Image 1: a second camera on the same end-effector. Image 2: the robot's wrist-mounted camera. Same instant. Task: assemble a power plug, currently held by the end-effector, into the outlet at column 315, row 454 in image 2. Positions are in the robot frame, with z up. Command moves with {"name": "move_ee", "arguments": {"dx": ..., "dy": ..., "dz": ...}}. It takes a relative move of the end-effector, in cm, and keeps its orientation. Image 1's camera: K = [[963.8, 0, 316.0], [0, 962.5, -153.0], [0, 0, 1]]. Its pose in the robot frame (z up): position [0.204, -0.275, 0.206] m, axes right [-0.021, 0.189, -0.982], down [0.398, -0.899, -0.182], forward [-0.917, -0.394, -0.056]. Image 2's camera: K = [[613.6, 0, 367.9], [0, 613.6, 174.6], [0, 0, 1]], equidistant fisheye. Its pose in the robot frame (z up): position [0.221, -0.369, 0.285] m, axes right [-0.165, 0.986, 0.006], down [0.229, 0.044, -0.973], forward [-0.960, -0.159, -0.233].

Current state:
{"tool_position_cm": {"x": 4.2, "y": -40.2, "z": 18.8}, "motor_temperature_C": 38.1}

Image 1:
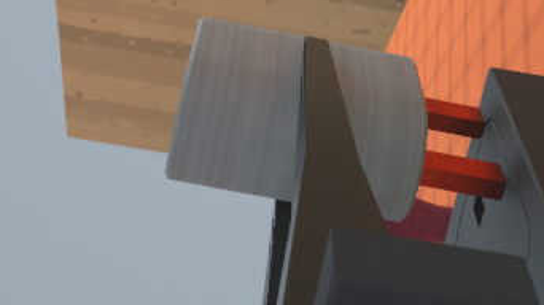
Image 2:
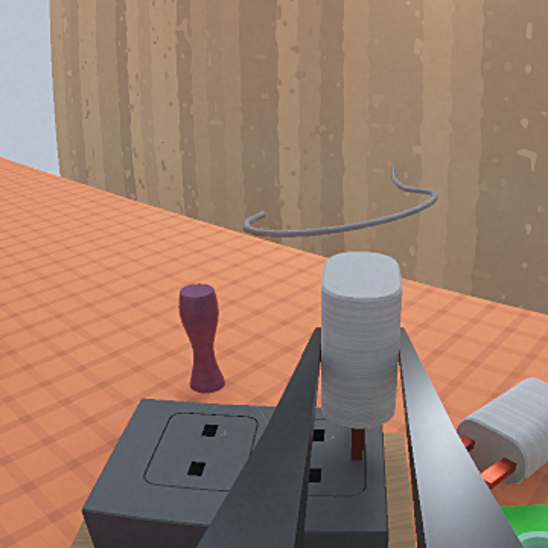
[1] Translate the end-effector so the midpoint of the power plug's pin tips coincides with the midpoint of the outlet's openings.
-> {"name": "move_ee", "arguments": {"dx": 1.2, "dy": -1.2, "dz": -0.1}}
